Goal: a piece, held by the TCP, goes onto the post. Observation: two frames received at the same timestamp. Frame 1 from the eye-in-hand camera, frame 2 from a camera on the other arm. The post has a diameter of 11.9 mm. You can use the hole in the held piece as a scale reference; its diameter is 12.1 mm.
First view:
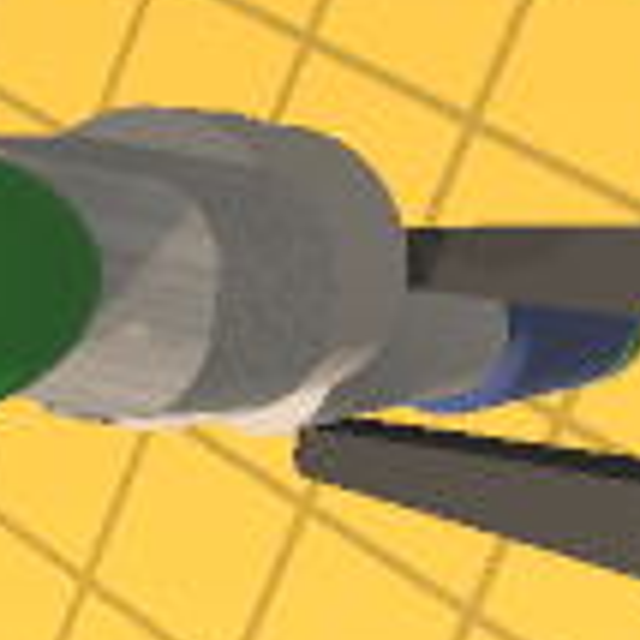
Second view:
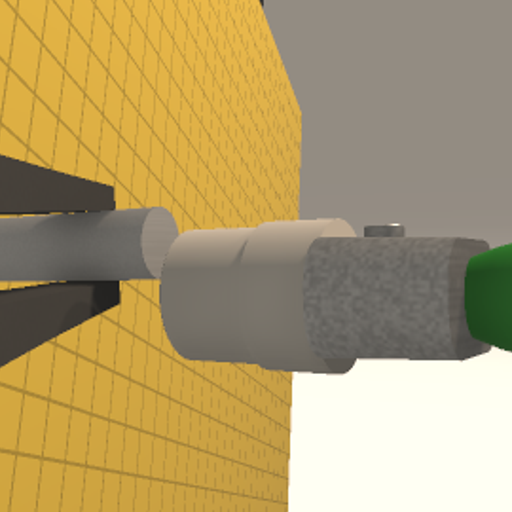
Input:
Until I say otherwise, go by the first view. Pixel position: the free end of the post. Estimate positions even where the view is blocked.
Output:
[260, 358]

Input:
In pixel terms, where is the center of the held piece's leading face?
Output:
[276, 260]

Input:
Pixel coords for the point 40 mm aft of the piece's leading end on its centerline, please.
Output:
[29, 275]

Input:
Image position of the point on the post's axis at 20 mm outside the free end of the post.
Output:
[150, 375]

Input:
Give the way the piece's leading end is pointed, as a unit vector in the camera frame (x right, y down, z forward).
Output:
[0.53, -0.03, 0.85]

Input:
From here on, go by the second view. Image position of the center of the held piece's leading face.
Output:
[192, 294]

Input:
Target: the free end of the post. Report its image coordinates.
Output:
[161, 243]

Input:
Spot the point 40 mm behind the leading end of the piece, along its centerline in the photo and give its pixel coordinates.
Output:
[469, 297]

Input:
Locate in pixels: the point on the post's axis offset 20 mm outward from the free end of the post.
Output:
[276, 238]

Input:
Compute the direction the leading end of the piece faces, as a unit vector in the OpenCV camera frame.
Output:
[-0.80, 0.04, 0.60]

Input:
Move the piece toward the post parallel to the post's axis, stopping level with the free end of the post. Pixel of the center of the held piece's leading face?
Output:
[152, 294]

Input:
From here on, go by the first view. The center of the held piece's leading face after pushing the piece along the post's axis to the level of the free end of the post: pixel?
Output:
[313, 257]

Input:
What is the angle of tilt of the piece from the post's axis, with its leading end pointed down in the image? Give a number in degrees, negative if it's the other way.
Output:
0.5

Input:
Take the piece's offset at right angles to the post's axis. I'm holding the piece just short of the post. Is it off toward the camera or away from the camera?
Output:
It's off toward the camera.
